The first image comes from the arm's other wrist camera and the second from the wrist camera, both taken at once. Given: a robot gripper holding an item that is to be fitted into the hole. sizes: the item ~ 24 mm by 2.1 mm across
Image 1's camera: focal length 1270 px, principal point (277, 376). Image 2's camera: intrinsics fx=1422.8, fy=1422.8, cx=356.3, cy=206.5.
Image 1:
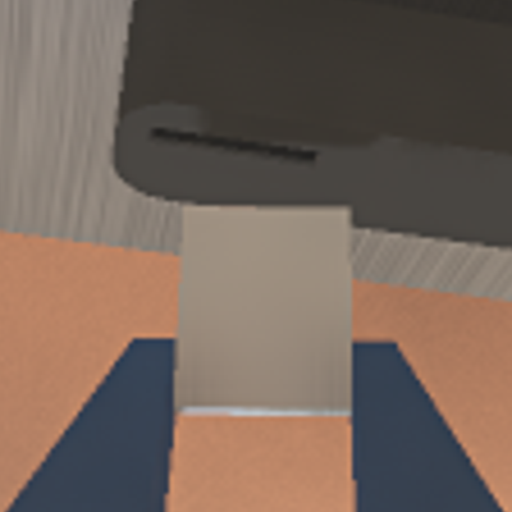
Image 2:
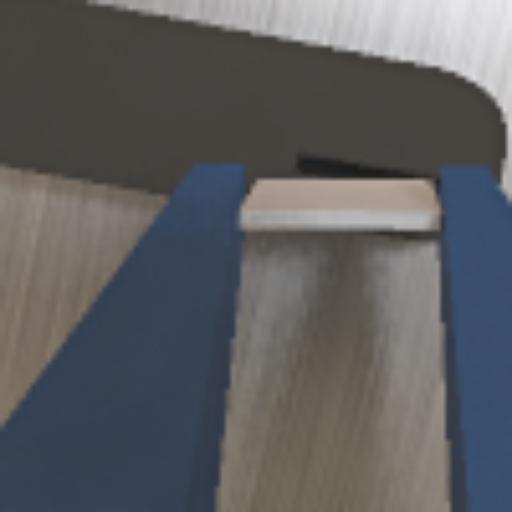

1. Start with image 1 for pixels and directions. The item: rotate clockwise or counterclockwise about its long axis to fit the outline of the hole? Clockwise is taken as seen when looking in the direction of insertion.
Clockwise
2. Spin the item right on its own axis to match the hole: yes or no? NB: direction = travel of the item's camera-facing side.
Yes
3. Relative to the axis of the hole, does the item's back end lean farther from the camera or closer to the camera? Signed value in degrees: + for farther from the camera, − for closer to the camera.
0
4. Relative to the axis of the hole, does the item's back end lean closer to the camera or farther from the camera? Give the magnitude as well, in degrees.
0°
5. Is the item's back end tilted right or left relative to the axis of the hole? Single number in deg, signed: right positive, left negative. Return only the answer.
2
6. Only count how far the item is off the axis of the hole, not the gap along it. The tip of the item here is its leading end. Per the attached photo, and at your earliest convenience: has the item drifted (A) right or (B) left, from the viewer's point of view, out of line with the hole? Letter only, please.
A
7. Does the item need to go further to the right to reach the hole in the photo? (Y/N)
N
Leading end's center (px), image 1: (266, 210)
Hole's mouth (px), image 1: (235, 147)
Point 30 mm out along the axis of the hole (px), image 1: (219, 325)
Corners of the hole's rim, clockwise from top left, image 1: (153, 129), (317, 154), (314, 164), (152, 139)
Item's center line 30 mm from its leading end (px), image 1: (263, 399)
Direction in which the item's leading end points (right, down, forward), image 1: [0.01, -0.91, 0.42]
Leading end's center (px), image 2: (344, 186)
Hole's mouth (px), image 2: (379, 178)
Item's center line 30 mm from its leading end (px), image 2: (340, 217)
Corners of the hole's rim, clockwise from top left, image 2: (299, 154), (461, 184), (458, 201), (296, 172)
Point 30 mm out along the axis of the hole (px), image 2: (390, 207)
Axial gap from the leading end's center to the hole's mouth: 11 mm
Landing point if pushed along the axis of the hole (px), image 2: (342, 177)
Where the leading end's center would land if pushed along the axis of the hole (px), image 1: (271, 149)
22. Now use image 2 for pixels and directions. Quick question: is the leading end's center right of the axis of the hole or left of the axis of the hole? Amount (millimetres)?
Left, 5 mm
